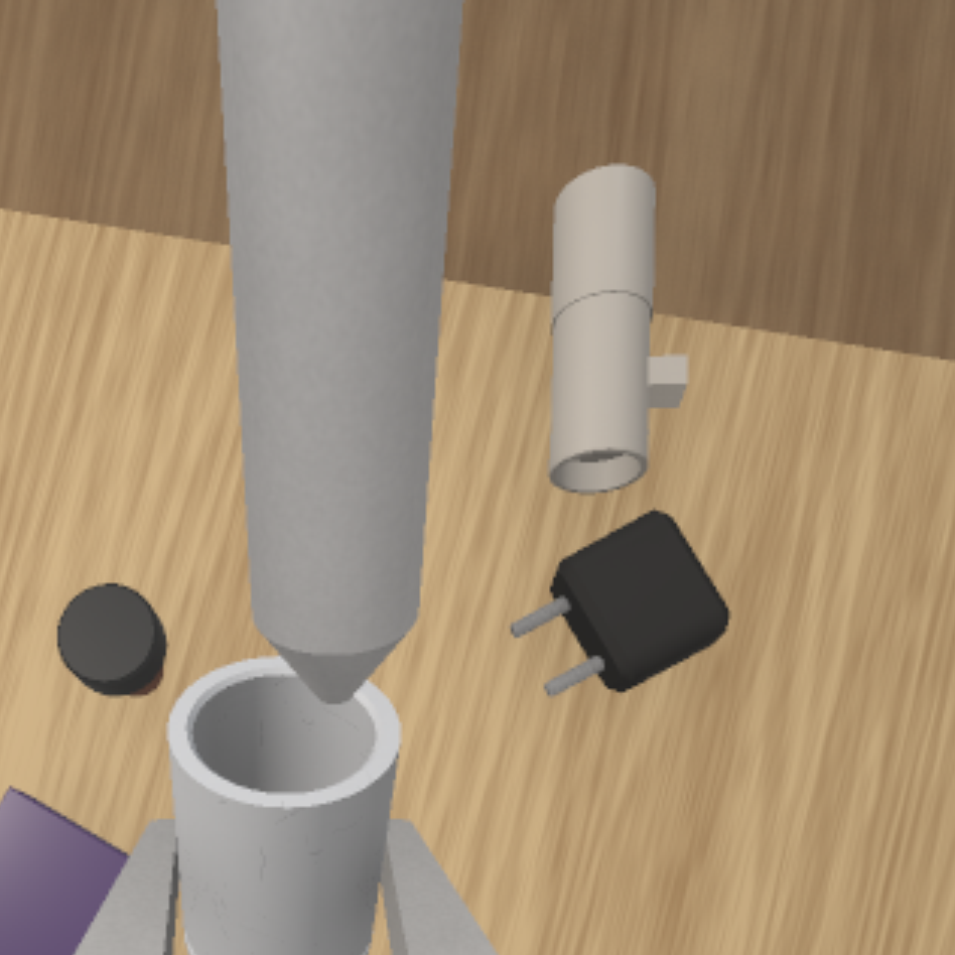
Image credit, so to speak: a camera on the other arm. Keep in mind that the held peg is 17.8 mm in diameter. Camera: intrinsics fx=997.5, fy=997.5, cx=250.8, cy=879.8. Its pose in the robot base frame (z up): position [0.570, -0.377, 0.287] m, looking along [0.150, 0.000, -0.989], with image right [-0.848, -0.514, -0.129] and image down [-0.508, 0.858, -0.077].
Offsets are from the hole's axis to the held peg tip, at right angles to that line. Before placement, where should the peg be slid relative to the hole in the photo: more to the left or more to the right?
It should be slid more to the left.
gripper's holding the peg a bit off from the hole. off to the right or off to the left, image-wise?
to the right
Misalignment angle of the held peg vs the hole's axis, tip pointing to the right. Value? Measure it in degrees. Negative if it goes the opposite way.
3
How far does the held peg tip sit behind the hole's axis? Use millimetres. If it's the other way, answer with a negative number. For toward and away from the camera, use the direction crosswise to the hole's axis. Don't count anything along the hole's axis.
-1.6
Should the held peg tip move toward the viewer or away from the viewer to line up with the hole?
Away
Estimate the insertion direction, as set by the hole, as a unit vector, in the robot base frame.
[-0.22, 0.57, -0.79]
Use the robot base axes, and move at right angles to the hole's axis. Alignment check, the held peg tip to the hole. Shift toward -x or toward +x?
+x
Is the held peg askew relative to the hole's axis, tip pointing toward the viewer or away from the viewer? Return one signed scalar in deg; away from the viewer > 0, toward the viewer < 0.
-4
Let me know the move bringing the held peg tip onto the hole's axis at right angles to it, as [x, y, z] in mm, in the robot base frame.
[5.7, 1.6, -0.5]
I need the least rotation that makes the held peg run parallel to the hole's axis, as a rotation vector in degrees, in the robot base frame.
[-2, -4, -2]
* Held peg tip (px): (334, 694)
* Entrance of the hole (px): (284, 726)
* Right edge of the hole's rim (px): (376, 730)
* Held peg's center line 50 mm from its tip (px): (337, 163)
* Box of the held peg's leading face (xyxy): [316, 683, 352, 704]
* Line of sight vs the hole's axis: 50°
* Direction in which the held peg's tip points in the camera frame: [0.05, 0.71, 0.70]
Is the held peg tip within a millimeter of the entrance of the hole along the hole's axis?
No
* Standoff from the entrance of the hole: 6.4 mm
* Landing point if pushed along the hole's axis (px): (330, 737)
